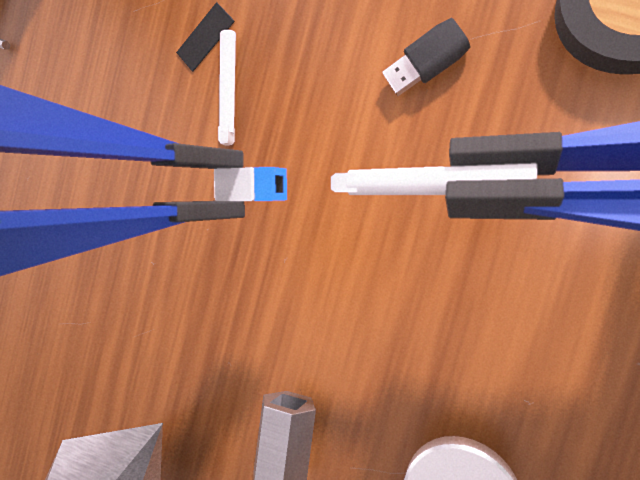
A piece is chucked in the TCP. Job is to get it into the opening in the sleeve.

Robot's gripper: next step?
It's lined up and straight, so slide it straight in.
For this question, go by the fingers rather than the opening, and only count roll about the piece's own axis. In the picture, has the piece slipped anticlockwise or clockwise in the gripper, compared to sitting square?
anticlockwise
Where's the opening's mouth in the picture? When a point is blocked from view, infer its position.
(279, 184)
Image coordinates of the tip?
(333, 183)
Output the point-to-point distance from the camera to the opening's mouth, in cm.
14.3 cm
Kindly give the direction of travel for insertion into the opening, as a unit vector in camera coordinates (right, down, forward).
[-0.93, -0.04, 0.38]
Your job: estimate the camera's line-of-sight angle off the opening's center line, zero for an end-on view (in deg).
62.1
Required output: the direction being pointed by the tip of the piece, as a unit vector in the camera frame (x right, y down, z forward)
[-0.92, -0.04, 0.39]
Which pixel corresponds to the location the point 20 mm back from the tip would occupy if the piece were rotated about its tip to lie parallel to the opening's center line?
(394, 182)
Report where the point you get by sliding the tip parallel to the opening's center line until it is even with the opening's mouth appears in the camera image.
(279, 184)
